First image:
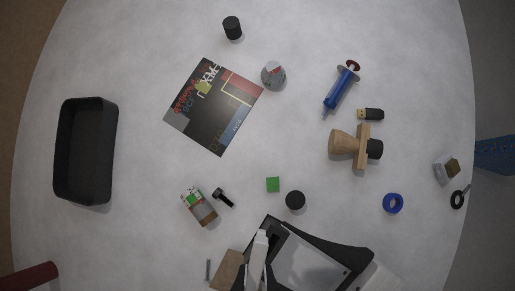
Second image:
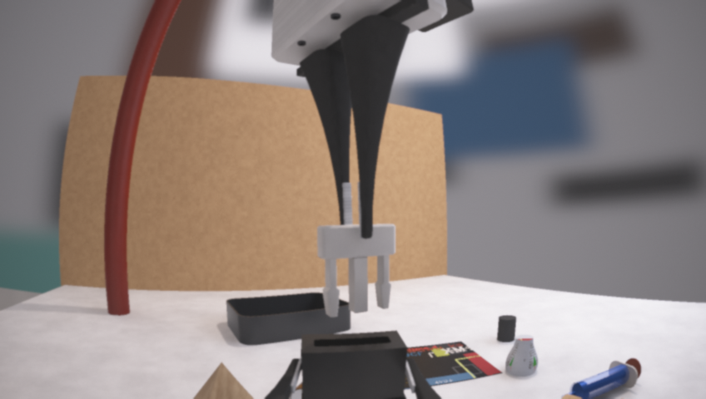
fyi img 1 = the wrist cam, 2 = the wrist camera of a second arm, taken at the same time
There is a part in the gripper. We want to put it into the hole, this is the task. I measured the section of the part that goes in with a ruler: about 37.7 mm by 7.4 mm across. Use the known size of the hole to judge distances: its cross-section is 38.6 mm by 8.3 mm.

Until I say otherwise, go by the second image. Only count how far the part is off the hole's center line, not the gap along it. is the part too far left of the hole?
no
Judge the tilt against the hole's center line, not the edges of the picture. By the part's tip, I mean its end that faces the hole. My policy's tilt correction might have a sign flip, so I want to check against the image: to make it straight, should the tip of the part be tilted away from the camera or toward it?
The tip should be tilted away from the camera.
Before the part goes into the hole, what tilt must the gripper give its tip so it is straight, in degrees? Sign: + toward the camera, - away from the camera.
-4°
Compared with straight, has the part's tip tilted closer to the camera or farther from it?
Closer to the camera.
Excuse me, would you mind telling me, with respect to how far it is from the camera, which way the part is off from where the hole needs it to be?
Too far from the camera
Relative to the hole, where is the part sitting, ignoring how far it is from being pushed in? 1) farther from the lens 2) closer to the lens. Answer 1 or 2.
1
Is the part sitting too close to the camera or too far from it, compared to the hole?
Too far
